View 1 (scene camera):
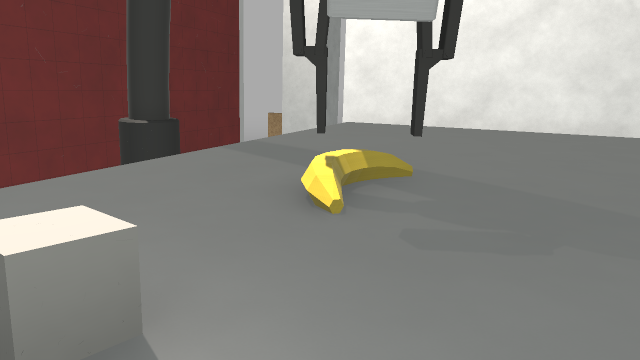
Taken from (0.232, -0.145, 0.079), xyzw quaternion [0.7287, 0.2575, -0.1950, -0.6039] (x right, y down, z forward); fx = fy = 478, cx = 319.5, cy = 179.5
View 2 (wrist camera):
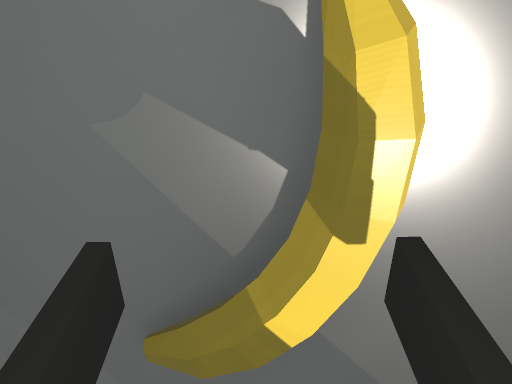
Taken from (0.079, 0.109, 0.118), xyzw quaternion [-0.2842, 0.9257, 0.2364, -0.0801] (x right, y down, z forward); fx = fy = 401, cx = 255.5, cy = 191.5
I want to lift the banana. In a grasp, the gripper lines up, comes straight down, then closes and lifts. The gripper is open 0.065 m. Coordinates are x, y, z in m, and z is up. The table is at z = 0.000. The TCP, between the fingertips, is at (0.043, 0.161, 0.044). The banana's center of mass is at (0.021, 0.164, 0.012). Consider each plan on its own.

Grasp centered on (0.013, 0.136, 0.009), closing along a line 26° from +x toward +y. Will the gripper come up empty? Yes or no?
No

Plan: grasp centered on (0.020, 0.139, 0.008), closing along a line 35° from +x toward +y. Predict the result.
It's held firmly, and lifts cleanly.

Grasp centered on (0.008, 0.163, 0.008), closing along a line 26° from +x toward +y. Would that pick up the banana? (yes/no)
yes

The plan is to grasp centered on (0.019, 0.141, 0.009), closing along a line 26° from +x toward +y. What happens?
It's held firmly, and lifts cleanly.

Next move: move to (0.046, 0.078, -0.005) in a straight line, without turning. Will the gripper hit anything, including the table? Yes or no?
Yes

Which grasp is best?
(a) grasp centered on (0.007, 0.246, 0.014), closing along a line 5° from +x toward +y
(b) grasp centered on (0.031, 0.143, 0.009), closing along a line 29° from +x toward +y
(b)

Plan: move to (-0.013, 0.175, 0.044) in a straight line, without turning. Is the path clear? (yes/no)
yes

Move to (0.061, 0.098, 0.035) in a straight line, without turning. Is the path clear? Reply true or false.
true
